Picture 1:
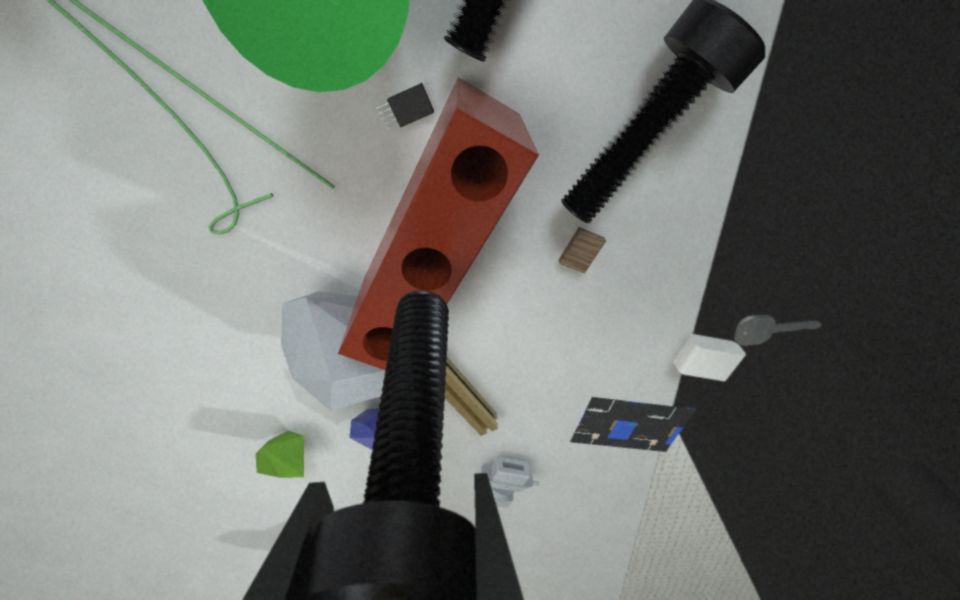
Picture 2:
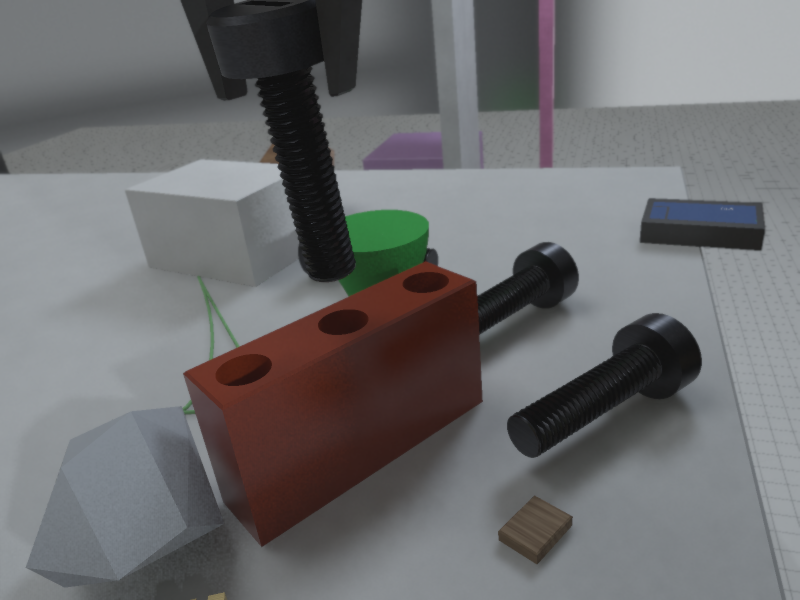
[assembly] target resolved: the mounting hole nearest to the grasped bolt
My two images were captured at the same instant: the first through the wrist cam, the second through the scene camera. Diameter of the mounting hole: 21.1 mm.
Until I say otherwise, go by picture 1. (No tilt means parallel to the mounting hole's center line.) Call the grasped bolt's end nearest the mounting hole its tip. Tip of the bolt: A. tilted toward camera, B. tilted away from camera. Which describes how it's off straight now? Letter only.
A

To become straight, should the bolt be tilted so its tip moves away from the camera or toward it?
It should be tilted so its tip moves away from the camera.

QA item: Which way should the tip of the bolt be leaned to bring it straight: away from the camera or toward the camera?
The tip should be leaned 7° away from the camera.

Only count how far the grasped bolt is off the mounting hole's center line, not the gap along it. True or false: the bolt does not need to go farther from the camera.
True

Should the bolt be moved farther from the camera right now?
No
